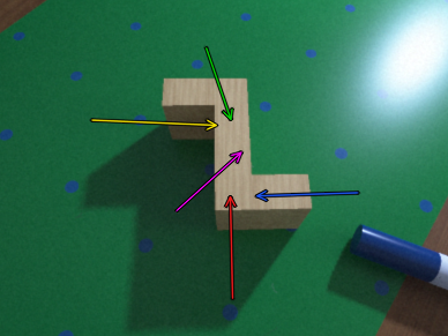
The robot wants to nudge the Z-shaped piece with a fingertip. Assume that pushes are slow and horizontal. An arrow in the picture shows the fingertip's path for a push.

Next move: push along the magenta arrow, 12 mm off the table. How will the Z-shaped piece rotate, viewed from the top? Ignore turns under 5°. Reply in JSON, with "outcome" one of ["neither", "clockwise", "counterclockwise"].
{"outcome": "counterclockwise"}
